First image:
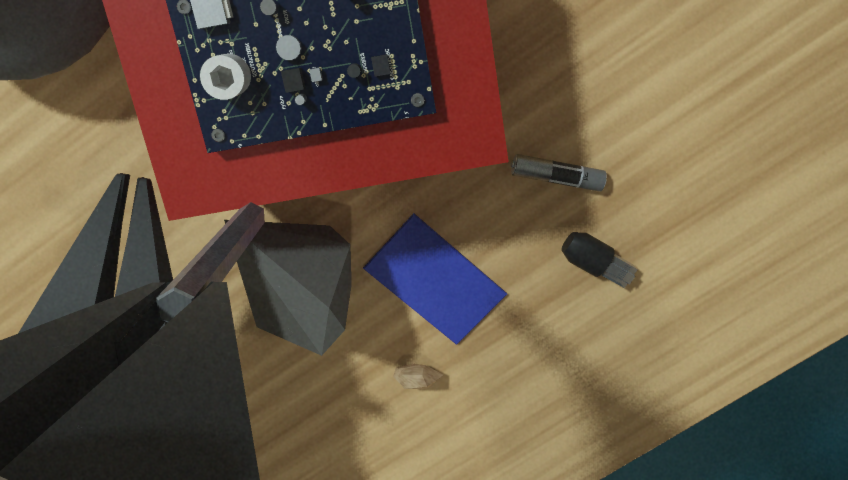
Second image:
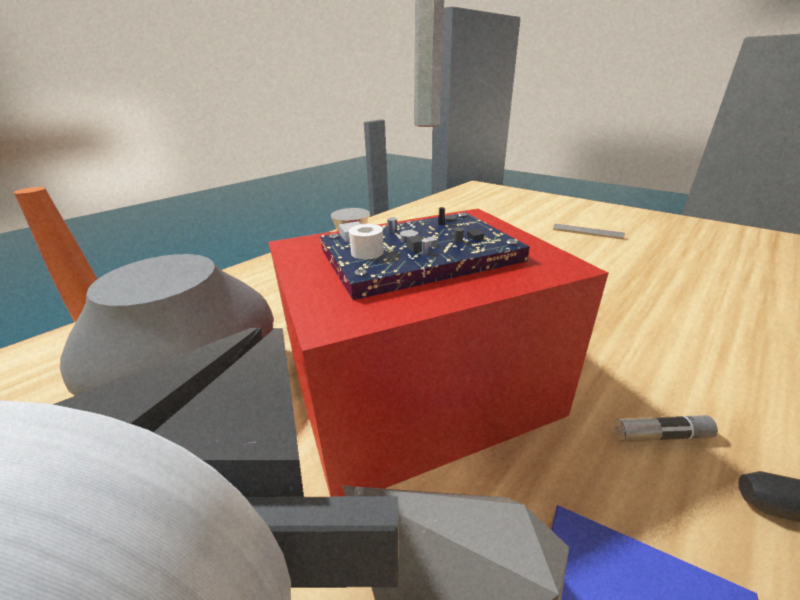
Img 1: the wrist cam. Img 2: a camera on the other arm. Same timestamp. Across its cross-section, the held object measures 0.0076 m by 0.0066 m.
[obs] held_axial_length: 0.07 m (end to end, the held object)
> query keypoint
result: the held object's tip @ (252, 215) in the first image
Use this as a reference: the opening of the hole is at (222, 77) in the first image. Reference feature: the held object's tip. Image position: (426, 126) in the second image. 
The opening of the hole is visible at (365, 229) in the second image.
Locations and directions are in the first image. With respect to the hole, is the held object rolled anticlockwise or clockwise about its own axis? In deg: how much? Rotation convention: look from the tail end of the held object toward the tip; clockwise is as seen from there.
clockwise, 9°
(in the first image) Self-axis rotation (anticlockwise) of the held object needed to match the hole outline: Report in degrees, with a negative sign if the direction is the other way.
9
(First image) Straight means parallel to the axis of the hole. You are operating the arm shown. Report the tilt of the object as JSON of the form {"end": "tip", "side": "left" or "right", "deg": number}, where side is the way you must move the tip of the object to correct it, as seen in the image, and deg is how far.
{"end": "tip", "side": "right", "deg": 2}
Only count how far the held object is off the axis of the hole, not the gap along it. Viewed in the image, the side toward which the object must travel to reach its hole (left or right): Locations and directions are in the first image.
Left
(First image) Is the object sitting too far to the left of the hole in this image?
No
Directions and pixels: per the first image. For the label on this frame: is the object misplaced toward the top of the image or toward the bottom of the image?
Bottom
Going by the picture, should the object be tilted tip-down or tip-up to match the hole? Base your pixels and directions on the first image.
tip-up
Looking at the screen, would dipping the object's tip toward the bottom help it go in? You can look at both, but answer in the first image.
No
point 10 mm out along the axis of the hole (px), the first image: (213, 80)
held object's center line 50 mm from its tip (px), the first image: (205, 272)
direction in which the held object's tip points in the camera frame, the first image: [-0.06, -0.26, 0.96]
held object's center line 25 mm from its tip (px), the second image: (429, 21)
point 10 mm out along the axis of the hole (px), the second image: (364, 205)
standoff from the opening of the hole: 41.5 mm
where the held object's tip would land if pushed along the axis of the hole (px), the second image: (425, 257)
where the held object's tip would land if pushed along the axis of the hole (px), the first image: (279, 180)
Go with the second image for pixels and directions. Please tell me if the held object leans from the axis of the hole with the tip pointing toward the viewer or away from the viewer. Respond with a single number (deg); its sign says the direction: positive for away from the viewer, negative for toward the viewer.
-3
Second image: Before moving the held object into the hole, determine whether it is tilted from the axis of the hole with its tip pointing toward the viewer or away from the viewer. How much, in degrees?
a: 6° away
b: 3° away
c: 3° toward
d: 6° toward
c
